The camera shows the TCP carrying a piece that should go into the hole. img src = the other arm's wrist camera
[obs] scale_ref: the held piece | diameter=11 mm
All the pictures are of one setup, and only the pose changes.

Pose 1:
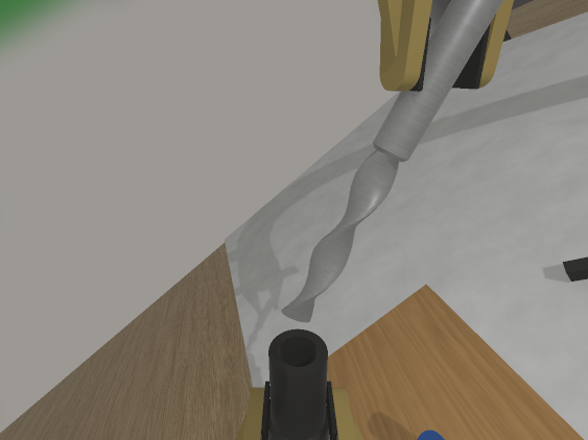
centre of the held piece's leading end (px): [296, 315]
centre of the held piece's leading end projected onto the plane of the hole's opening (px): [296, 337]
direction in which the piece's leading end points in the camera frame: [-0.43, 0.86, 0.28]

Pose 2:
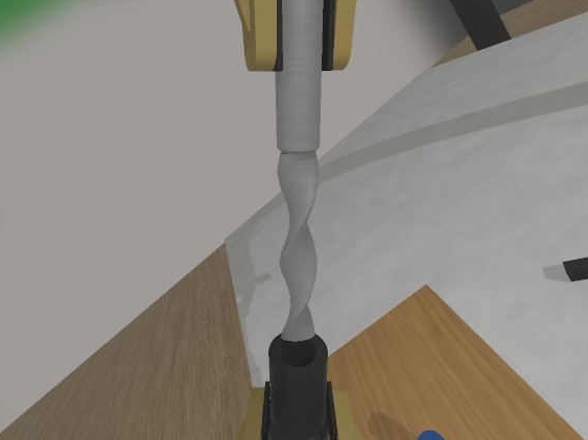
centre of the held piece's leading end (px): [298, 335]
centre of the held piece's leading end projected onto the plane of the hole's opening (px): [298, 350]
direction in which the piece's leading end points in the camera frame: [0.01, 0.94, 0.34]

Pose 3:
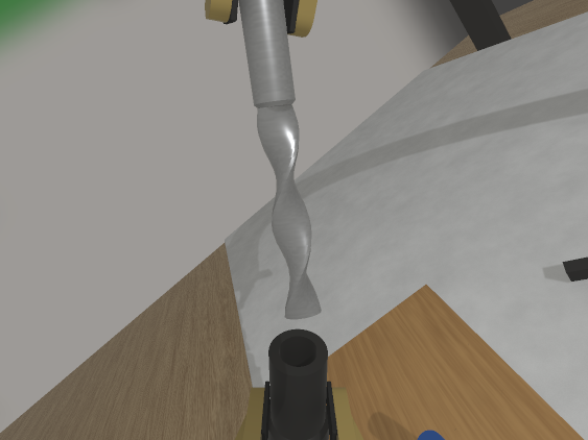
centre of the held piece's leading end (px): [303, 313]
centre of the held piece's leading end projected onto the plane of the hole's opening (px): [302, 360]
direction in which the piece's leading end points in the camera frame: [0.13, 0.97, 0.18]

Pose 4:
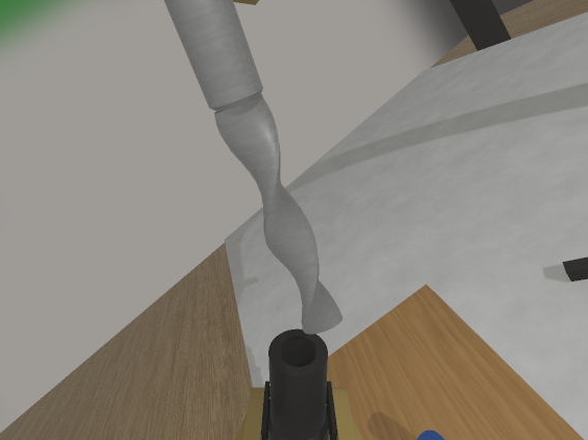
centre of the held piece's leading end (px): [322, 324]
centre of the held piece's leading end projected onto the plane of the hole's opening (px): [320, 388]
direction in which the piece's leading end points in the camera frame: [0.31, 0.87, 0.39]

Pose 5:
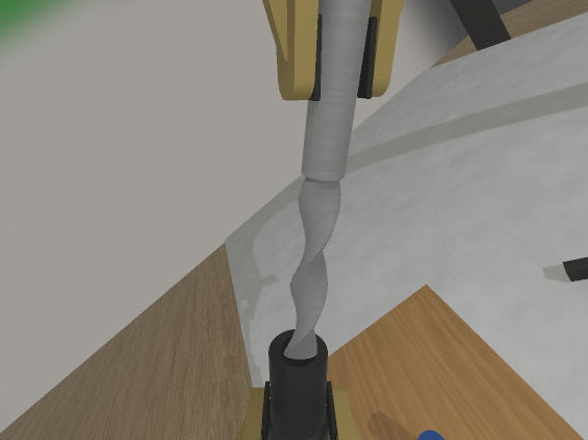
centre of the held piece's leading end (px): [300, 352]
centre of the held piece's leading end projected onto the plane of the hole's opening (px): [300, 354]
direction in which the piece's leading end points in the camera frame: [-0.08, 0.92, 0.38]

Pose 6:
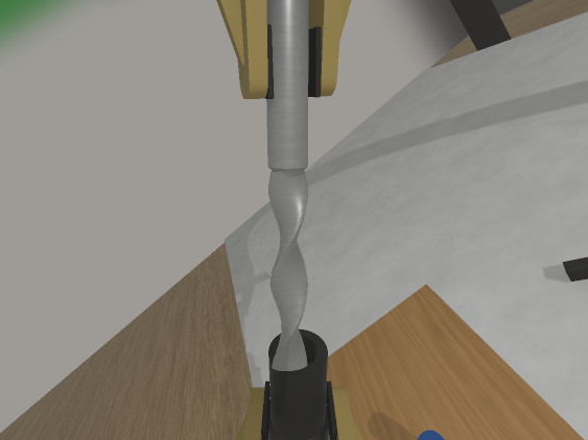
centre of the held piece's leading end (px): [289, 365]
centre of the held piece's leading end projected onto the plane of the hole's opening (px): [289, 367]
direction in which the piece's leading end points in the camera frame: [0.01, 0.98, 0.18]

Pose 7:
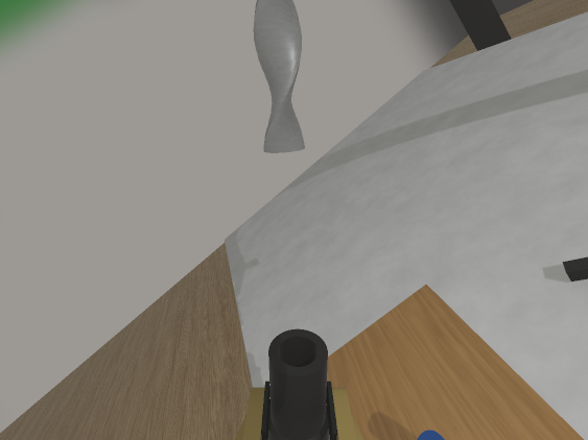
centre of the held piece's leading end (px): [284, 149]
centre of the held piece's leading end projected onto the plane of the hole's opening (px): [287, 345]
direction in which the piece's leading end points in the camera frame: [0.05, 0.90, 0.43]

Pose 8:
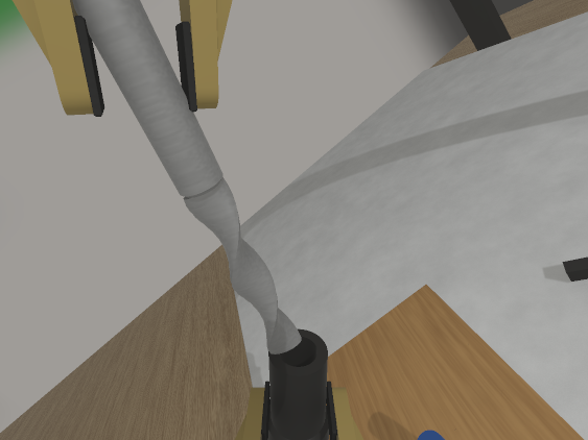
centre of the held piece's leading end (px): [285, 344]
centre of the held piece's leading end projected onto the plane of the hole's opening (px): [285, 353]
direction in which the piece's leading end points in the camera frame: [0.32, 0.83, 0.45]
